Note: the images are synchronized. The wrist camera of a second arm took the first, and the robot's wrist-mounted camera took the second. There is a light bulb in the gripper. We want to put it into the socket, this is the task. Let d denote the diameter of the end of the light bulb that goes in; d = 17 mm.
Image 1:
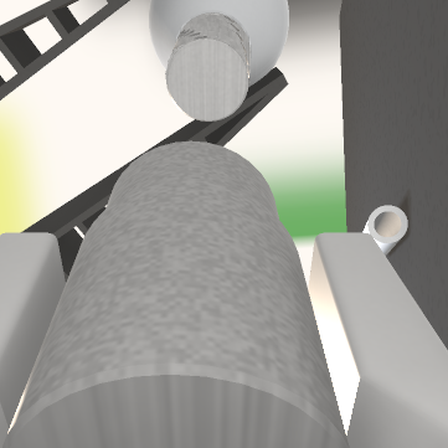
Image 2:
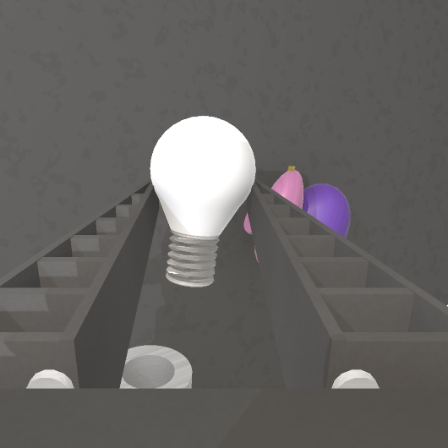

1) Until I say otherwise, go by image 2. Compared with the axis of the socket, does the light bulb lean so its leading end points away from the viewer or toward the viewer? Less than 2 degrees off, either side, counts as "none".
Toward
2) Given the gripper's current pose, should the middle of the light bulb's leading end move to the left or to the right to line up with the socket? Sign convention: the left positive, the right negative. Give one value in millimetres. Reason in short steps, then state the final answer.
Leading end at [189, 279], socket at [148, 371]
Gap along the axis ≈ 28.6 mm
Pushed straight in, it lands at [186, 352]
Its miss has a component of 37.6 px to the right
Scale that way ≈ 2.91 px/mm
Offset = 37.6 / 2.91 = 12.9 mm
Final answer: 12.9
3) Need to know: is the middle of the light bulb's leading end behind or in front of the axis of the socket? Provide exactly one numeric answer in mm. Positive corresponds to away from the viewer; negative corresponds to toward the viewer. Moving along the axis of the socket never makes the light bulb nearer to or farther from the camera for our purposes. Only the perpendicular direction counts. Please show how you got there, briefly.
Image 2: leading end at [189, 279], socket at [148, 371]
Image 1: leading end at [207, 83], socket at [192, 224]
Let g be the gap along the axis, d the offset away from image 2's camera, and s the offset to the right in image 2
s ≈ 12.9 mm
In image 2 it looks 28.4 mm out along the axis: 0.8 g + 0.6 d - 0.03 s = 28.4
In image 1 it looks 1.3 mm across the axis (right is positive): 0.84 d - 0.54 s = 1.3
Solving: g = 28.6 mm, d = 9.8 mm
Final answer: 9.8
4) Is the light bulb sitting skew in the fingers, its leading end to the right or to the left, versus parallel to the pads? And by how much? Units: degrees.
Left, 7 degrees
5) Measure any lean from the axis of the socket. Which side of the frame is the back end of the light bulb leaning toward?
Right
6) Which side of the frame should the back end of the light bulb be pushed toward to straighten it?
Left
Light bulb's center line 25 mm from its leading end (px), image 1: [215, 40]
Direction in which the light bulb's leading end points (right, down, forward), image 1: [-0.07, 0.69, -0.72]
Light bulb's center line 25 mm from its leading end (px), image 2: [198, 207]
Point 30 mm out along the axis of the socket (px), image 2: [149, 288]
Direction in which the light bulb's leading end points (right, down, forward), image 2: [-0.12, 0.99, 0.11]
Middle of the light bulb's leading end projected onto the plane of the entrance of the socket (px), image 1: [206, 130]
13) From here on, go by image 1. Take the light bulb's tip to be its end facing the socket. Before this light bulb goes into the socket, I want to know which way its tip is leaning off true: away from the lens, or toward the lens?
Away from the lens
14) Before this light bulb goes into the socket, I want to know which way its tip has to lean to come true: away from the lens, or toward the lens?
Toward the lens
